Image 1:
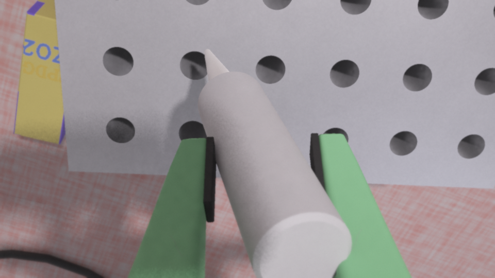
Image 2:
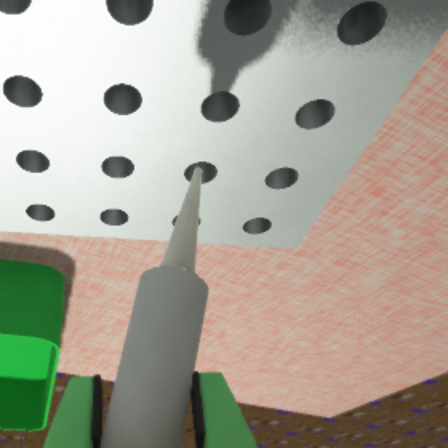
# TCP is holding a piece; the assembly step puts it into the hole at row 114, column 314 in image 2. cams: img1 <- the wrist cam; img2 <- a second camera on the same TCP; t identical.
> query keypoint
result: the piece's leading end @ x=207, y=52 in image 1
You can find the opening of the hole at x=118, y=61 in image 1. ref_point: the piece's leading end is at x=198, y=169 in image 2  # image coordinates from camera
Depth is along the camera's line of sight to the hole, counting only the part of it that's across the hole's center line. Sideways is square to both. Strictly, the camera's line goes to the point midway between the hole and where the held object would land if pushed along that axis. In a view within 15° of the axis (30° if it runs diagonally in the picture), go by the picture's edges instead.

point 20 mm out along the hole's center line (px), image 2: x=321, y=177
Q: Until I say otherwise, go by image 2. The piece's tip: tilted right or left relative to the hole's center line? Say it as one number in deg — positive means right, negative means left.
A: 10
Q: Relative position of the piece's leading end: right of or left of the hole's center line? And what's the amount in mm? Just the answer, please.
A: left, 31.1 mm
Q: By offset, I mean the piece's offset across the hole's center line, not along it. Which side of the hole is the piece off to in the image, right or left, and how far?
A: Left, 31.1 mm
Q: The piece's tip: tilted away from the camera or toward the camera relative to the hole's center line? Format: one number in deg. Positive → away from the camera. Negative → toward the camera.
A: 6
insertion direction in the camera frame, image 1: [-0.04, -0.44, 0.89]
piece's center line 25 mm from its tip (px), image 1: x=222, y=83
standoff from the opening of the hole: 12.7 mm
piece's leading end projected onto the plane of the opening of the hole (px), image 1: x=208, y=40
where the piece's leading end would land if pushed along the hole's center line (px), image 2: x=197, y=132
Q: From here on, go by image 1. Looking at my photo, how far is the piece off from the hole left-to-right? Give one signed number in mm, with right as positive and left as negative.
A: +25.9 mm
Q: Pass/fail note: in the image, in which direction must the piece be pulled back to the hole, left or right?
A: Left
